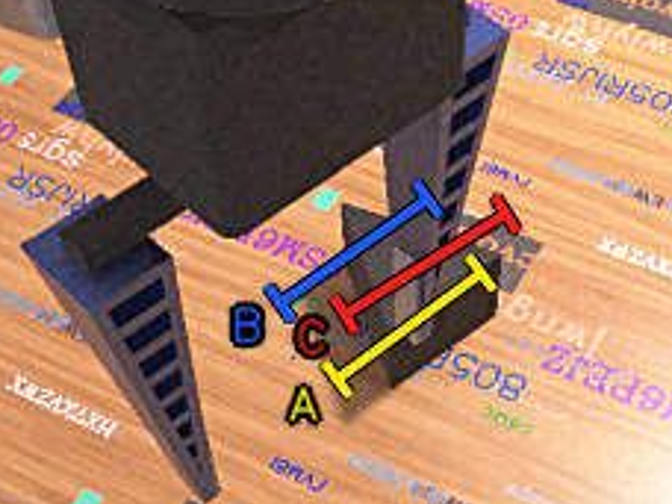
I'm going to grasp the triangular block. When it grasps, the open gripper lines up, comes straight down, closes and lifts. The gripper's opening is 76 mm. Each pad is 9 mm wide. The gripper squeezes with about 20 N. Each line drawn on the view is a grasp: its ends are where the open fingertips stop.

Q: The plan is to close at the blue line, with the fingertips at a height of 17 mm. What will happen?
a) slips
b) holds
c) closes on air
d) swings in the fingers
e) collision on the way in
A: b
